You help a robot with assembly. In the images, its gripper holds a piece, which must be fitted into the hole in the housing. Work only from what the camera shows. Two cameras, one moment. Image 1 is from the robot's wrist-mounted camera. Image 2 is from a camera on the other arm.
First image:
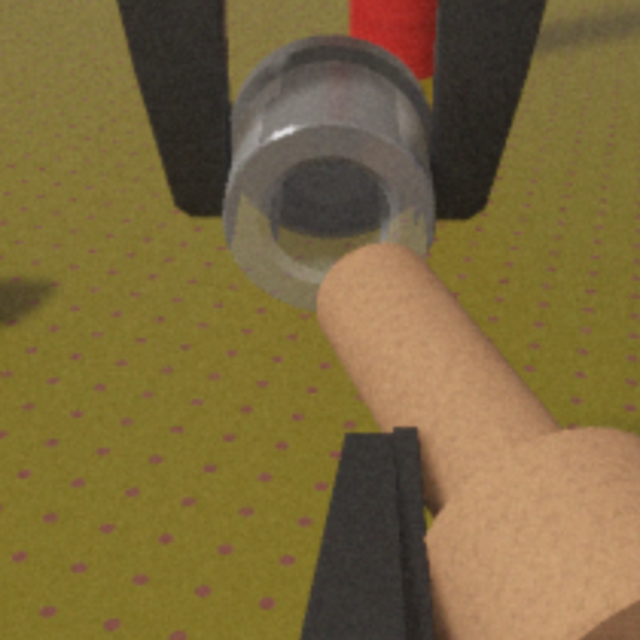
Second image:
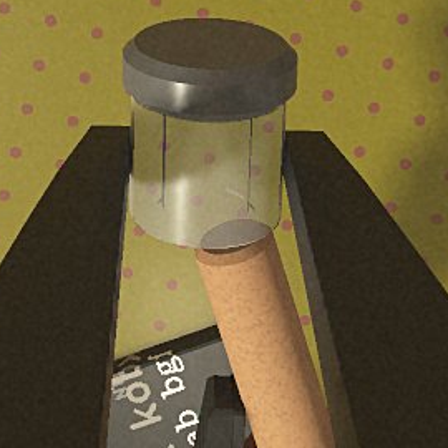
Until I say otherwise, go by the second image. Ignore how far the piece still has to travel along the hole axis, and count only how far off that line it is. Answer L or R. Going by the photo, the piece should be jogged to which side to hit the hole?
L
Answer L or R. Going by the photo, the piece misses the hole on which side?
R
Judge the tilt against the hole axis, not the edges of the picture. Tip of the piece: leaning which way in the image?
Left
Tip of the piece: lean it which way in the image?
Right
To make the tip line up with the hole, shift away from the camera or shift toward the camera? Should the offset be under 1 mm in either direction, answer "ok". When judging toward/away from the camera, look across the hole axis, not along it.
toward
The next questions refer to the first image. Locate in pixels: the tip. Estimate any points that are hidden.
(371, 292)
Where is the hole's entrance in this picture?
(329, 222)
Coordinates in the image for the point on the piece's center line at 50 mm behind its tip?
(577, 587)
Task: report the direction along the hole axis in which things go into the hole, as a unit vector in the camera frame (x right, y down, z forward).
[0.01, -0.48, 0.88]
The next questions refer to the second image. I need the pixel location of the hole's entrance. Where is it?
(205, 211)
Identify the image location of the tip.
(231, 236)
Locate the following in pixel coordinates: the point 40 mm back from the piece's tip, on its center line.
(292, 427)
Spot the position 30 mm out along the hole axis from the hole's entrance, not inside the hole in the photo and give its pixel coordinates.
(200, 366)
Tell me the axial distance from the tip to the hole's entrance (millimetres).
7 mm
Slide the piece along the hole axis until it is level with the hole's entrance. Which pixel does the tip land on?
(233, 197)
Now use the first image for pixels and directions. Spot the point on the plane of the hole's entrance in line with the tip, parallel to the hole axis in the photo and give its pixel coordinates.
(370, 262)
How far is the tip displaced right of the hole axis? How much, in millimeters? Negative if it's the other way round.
5
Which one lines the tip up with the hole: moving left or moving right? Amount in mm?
left, 5 mm
